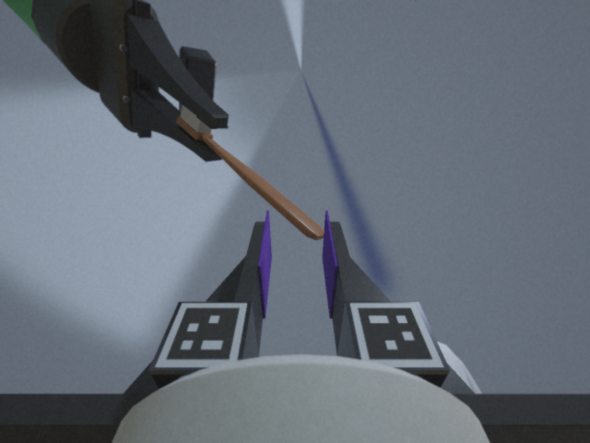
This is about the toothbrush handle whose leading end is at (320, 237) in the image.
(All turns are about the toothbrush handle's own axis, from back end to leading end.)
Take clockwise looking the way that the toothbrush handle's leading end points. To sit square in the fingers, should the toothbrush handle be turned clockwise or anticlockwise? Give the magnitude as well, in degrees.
10° clockwise
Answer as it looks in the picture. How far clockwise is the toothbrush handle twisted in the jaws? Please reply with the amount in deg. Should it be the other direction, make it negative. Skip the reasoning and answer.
10
